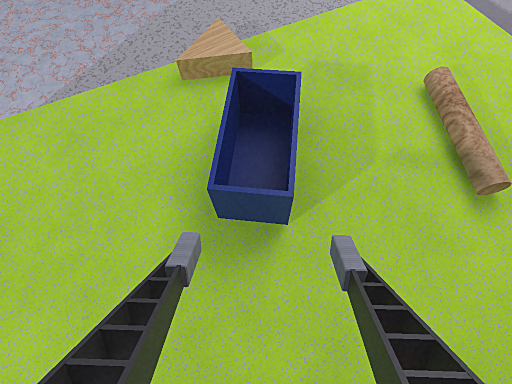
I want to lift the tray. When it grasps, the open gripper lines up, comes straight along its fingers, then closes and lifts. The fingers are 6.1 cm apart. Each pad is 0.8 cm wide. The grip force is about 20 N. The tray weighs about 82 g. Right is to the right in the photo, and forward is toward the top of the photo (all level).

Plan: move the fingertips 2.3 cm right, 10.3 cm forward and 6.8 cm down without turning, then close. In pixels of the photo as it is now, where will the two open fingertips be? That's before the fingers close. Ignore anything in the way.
[254, 145] and [327, 146]

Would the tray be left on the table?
No.

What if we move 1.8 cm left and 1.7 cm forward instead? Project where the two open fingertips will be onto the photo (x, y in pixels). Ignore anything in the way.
[168, 209] and [290, 212]

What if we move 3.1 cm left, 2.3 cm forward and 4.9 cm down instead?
[171, 229] and [263, 231]

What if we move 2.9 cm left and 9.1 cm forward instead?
[166, 98] and [265, 99]

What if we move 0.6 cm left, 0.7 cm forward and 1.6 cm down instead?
[197, 238] and [311, 241]
